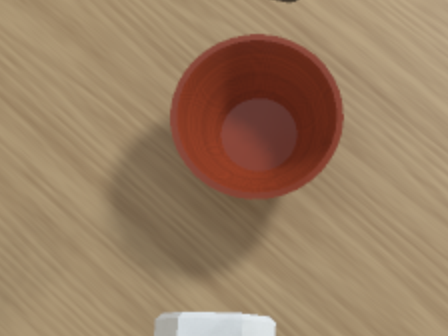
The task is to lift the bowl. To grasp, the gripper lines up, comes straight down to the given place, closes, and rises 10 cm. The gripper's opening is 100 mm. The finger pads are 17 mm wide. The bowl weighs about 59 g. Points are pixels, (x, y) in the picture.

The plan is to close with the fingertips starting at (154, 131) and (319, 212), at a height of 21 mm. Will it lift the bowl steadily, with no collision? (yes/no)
yes
